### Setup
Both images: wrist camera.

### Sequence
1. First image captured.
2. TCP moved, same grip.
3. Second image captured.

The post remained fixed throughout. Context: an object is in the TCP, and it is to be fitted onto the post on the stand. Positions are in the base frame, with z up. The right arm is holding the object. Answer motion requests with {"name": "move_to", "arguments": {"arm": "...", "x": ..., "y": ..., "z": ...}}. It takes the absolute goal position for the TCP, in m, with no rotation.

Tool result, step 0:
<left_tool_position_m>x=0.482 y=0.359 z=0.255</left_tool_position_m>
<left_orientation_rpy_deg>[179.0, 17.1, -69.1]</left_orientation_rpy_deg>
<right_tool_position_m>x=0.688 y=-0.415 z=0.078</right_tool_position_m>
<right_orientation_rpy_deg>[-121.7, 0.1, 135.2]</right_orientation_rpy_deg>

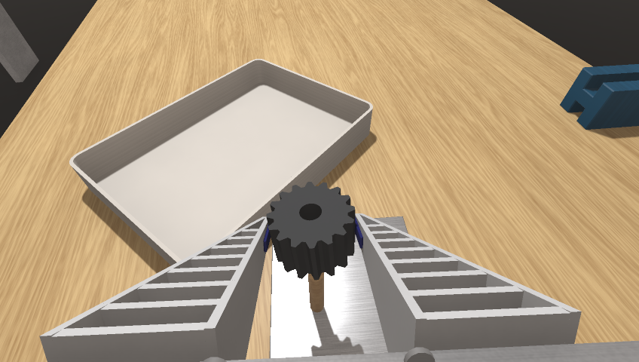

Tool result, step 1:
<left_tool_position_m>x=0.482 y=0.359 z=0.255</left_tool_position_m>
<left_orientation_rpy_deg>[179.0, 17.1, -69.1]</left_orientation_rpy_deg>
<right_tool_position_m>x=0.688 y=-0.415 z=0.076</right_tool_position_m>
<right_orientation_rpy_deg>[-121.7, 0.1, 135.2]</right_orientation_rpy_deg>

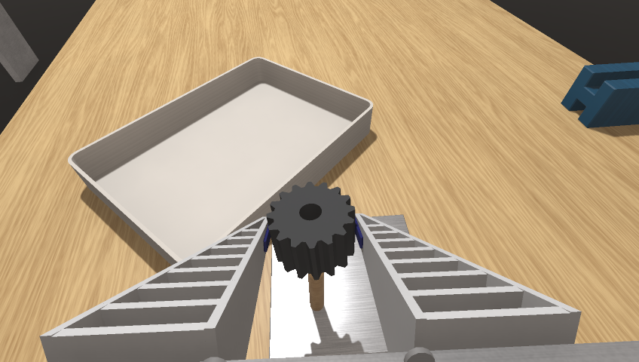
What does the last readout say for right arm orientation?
[-121.7, 0.1, 135.2]
